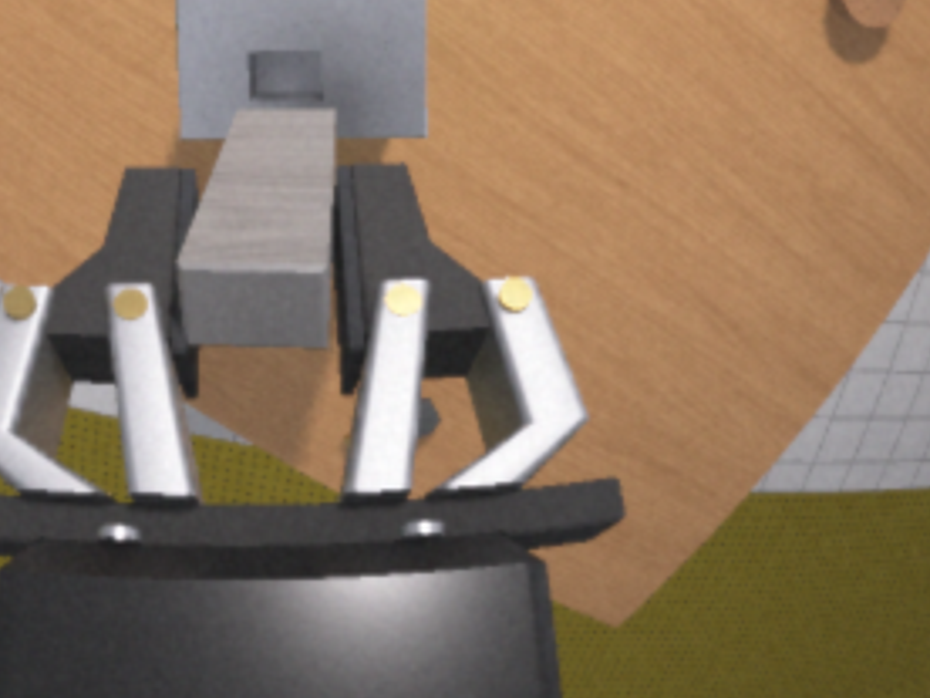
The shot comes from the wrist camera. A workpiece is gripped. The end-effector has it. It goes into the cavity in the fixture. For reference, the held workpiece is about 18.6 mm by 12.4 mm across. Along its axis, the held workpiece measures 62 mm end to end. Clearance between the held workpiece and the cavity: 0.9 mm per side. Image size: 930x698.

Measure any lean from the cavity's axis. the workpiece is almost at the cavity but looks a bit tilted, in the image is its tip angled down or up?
its tip is angled up.
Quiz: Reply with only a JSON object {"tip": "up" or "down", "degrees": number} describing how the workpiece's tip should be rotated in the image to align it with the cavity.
{"tip": "down", "degrees": 8}
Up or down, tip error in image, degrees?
Up 8°
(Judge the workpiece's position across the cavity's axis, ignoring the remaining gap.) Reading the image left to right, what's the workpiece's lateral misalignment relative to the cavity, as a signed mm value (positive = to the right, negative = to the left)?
+5.9 mm
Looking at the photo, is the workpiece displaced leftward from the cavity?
No
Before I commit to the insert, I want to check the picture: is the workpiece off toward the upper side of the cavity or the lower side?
It's off toward the lower side in the picture.
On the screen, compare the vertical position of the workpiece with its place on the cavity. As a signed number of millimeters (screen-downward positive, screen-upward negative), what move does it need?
-3.5 mm
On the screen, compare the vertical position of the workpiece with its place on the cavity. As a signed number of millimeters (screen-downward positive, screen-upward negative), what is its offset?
+3.5 mm
